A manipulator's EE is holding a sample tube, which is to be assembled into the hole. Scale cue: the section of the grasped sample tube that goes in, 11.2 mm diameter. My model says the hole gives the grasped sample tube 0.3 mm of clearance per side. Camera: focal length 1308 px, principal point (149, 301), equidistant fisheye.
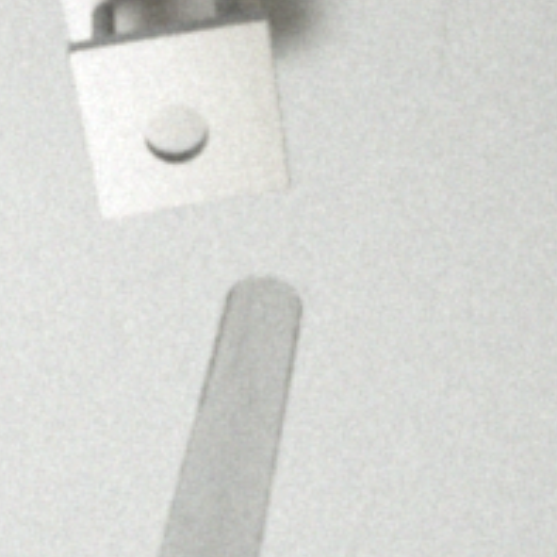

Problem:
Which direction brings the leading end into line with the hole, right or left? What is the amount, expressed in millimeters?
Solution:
left, 8.9 mm
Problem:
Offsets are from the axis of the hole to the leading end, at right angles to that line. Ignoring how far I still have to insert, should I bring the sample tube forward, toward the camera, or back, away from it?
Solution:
I should bring it forward.
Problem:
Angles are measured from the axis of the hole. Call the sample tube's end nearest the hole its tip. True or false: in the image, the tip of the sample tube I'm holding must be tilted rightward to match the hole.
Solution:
False
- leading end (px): (264, 304)
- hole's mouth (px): (176, 134)
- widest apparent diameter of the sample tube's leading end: 70 px
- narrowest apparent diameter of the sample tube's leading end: 58 px
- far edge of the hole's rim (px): (182, 164)
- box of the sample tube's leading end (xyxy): [229, 275, 299, 334]
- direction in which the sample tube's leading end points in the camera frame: [0.19, -0.54, 0.82]
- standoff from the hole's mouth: 55.2 mm
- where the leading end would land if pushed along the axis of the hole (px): (229, 151)
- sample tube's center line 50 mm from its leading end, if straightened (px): (313, 529)
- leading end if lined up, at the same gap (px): (197, 285)
